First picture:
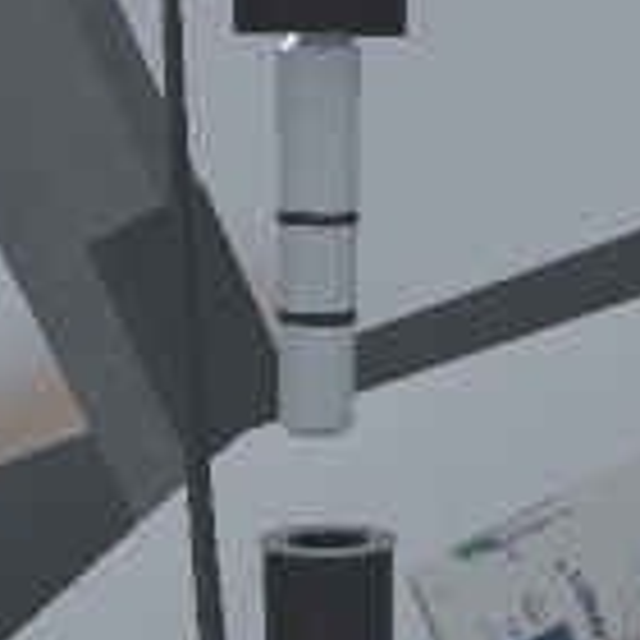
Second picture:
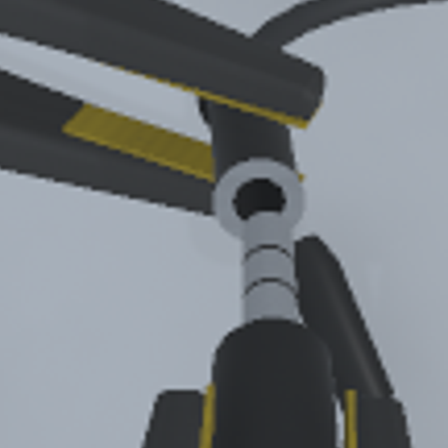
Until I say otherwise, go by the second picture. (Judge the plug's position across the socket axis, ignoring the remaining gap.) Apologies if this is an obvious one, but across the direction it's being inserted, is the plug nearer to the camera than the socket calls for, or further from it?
nearer
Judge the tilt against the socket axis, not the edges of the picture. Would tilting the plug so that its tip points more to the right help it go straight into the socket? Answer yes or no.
no
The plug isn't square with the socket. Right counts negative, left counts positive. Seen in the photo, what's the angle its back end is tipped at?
3.0°
